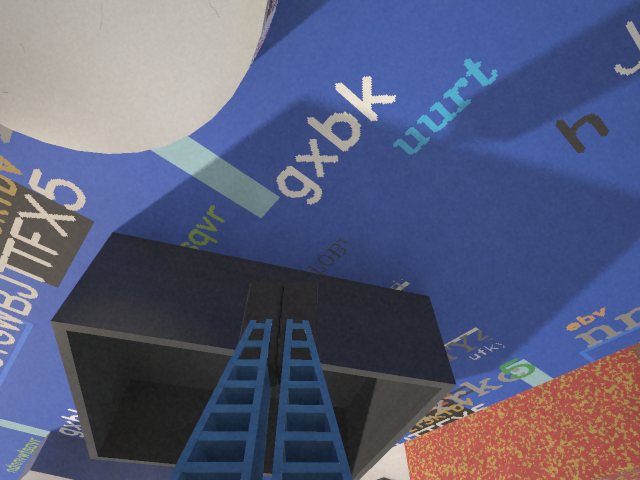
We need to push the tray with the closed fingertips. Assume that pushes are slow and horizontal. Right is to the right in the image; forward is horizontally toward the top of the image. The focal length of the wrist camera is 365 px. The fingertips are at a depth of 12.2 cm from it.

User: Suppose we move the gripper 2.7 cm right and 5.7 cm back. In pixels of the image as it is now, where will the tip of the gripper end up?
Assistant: (353, 382)

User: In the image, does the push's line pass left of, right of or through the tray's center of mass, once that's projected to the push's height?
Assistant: Right of it

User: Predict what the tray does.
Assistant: It slides, and turns clockwise by about 20° (seen from above).

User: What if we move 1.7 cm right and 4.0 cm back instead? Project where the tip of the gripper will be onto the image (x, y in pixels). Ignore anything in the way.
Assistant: (332, 360)

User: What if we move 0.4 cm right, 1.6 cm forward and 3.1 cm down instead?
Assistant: (299, 203)

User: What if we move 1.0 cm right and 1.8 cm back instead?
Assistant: (313, 327)
